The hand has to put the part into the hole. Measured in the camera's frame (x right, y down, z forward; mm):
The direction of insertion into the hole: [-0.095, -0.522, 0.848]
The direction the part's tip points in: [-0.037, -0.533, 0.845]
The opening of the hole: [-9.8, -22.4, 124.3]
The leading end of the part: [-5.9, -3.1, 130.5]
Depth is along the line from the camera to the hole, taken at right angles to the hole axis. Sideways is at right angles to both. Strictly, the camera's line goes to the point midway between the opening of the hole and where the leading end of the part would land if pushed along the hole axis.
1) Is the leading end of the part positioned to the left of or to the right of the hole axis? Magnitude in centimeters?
right, 0.2 cm
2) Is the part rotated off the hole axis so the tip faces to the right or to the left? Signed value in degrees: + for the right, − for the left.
3
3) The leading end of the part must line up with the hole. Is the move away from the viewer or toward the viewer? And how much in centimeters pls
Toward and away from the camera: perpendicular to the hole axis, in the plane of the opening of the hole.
toward, 2.0 cm
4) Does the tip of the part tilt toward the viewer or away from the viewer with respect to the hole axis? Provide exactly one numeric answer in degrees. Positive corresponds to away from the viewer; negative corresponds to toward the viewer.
0
